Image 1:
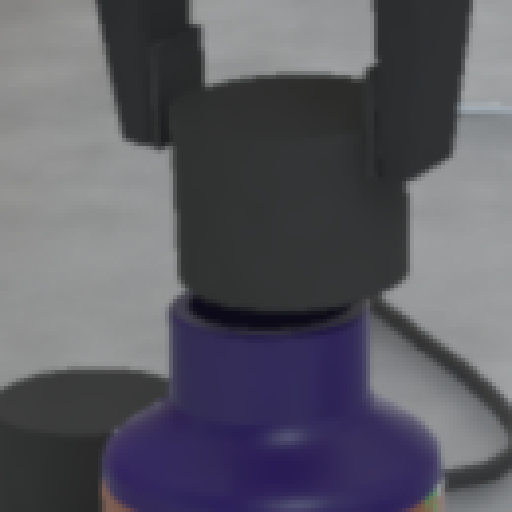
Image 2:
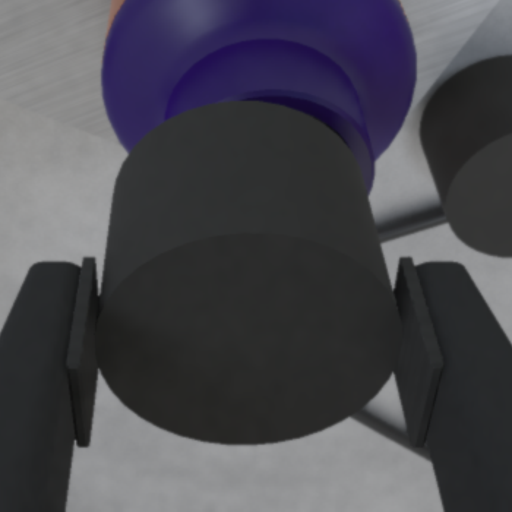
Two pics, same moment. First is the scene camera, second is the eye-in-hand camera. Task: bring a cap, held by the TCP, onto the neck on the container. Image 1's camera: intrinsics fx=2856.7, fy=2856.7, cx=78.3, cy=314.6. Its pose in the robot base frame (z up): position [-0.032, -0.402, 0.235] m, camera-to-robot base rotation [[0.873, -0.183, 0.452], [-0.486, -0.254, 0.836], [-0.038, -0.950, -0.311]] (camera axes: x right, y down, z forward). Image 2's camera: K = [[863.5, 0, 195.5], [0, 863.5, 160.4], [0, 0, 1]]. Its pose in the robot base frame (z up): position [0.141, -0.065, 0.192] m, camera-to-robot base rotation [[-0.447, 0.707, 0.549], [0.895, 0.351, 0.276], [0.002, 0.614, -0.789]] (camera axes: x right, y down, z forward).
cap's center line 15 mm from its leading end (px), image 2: [243, 274]
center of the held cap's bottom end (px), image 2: [238, 207]
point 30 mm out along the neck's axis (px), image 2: [284, 325]
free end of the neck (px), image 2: [268, 181]
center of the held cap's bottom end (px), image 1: [293, 271]

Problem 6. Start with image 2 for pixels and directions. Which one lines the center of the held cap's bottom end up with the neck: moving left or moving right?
right
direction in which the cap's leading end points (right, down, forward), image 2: [0.00, -0.58, 0.81]
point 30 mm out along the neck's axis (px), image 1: [265, 131]
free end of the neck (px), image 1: [269, 304]
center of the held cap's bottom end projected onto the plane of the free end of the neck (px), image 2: [236, 180]
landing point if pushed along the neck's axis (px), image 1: [294, 308]

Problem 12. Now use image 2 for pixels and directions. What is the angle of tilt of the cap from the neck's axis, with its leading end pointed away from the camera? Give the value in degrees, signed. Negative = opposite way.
2
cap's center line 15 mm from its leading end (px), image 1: [290, 185]
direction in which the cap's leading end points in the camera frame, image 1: [0.06, 0.94, 0.34]
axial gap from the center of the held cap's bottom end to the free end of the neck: 7 mm
